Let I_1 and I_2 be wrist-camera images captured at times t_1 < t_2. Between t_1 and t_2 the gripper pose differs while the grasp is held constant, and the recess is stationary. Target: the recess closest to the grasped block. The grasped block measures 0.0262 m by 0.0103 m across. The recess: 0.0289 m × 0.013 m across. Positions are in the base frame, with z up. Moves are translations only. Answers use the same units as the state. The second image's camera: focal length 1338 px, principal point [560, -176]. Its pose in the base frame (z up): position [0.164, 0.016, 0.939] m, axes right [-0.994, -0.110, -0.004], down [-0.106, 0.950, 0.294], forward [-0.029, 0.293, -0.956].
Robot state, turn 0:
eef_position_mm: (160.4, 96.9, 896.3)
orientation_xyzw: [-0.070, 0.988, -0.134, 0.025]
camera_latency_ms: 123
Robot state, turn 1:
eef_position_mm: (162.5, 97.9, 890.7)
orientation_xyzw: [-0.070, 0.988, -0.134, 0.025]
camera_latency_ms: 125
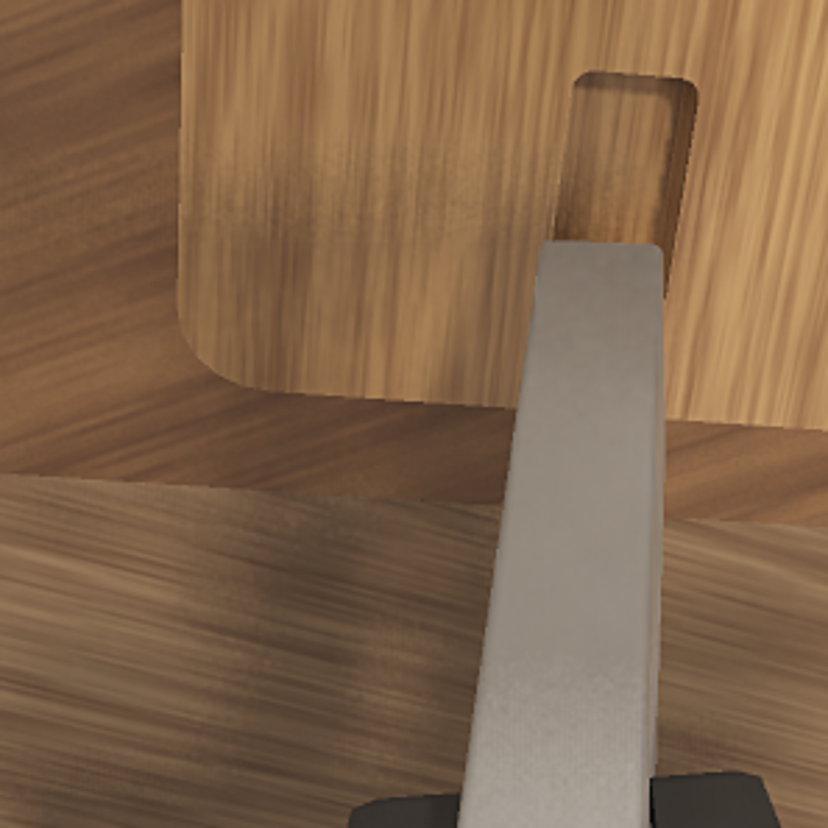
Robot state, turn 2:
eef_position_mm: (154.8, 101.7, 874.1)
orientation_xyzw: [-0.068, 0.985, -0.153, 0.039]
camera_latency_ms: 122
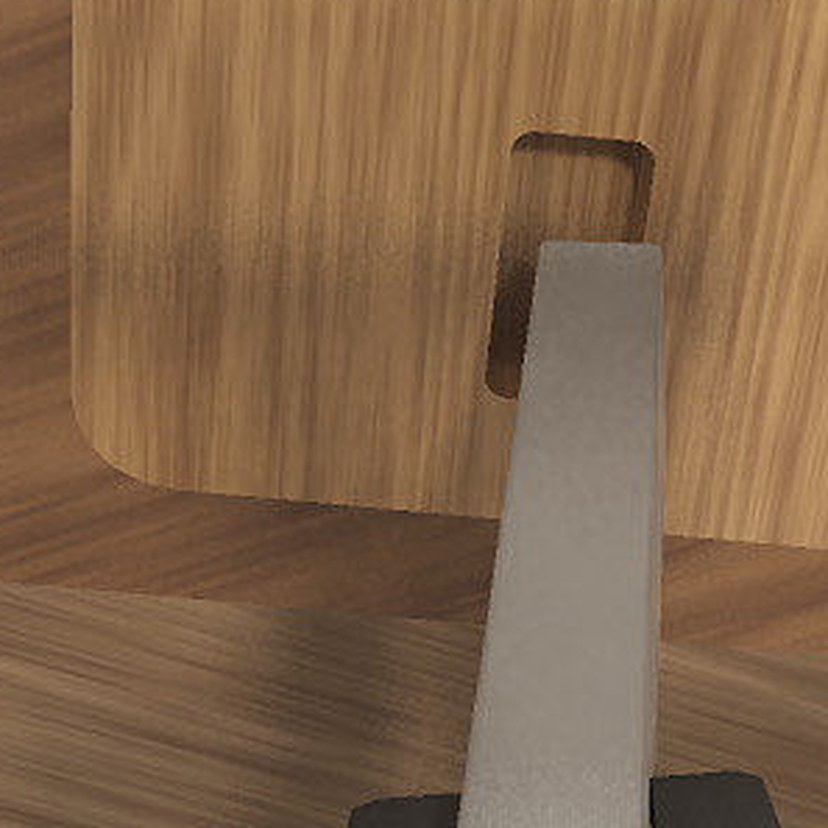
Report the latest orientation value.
[-0.068, 0.985, -0.153, 0.039]
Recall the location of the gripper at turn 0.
(160.4, 96.9, 896.3)
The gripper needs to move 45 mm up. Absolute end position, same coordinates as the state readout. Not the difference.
(154.8, 101.7, 919.1)
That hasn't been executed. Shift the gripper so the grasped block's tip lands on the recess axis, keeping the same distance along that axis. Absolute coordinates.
(158.5, 99.5, 874.1)
